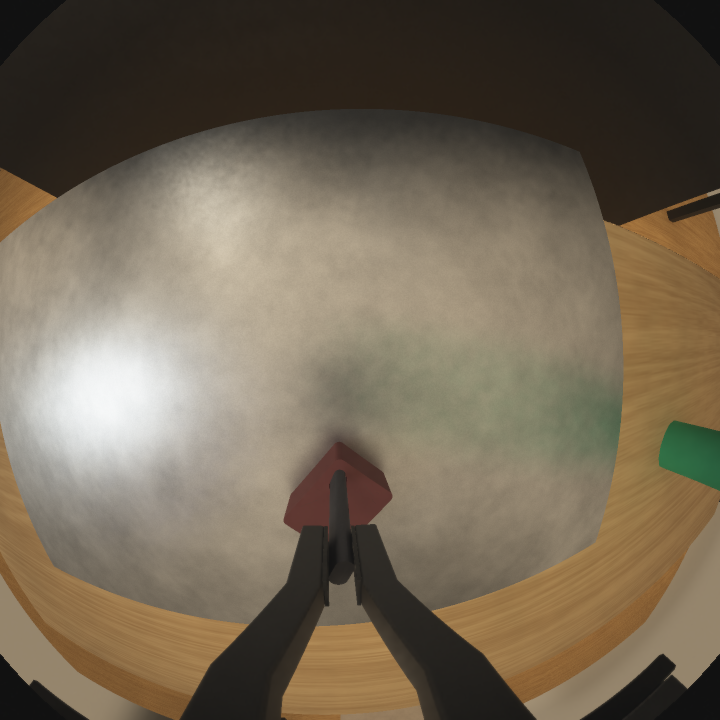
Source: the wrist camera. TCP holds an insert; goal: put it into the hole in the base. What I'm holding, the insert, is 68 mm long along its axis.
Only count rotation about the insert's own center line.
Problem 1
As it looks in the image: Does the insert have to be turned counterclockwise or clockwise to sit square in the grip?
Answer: Counterclockwise
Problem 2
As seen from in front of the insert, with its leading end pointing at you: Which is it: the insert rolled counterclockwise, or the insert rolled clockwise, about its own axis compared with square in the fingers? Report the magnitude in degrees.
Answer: Counterclockwise, 23°
